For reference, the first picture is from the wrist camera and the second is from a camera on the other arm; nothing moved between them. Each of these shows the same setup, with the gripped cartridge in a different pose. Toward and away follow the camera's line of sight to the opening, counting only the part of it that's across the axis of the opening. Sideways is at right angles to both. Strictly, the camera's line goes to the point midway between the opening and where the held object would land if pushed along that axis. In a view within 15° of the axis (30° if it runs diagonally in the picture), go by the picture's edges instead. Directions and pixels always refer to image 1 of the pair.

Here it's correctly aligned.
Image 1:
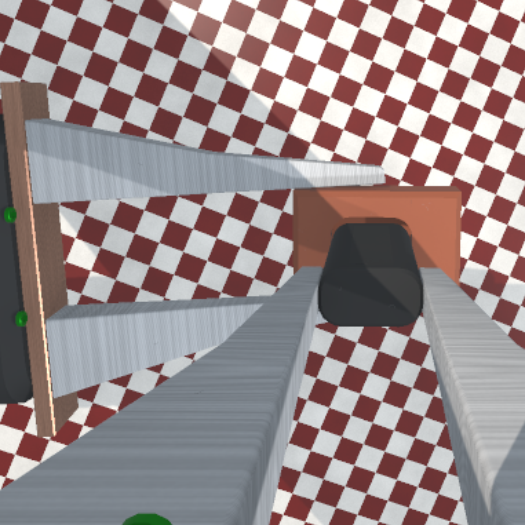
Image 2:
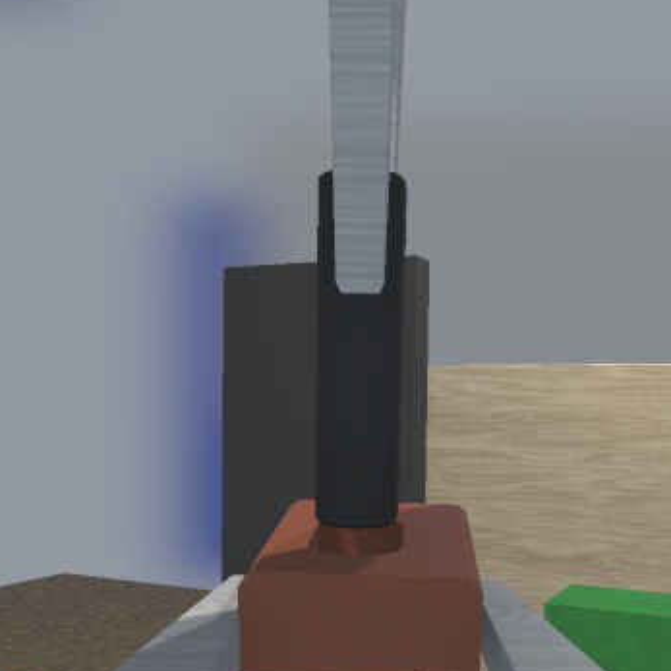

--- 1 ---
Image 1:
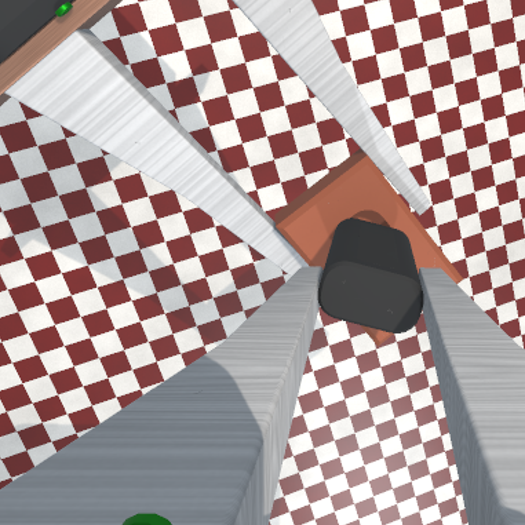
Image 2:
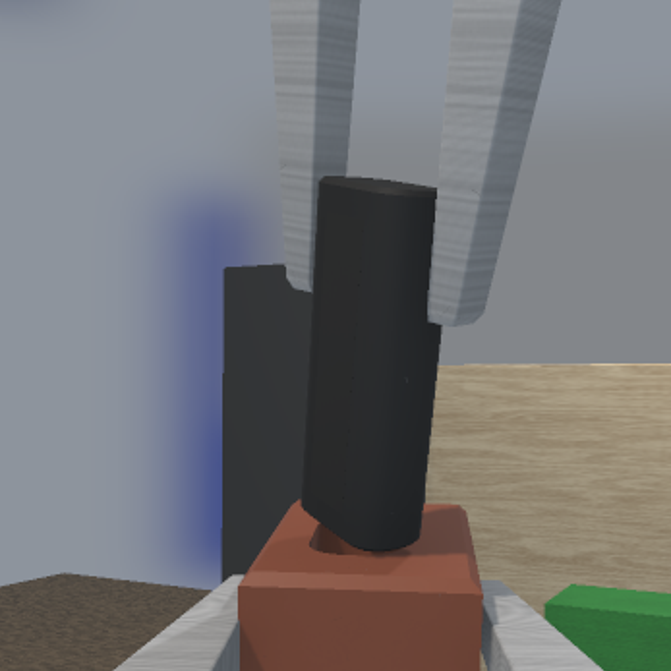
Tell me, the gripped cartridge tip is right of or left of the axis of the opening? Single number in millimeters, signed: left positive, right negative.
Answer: 0.8
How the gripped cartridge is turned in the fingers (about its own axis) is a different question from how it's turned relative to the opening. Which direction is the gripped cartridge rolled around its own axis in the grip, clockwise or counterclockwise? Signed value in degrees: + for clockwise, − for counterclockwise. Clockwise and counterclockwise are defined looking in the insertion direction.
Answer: 15
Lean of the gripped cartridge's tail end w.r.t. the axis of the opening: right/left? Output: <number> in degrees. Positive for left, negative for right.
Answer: 6
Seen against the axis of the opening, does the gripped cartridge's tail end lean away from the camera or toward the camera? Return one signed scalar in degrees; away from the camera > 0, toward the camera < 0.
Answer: -9
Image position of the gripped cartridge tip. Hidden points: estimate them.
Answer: (371, 244)
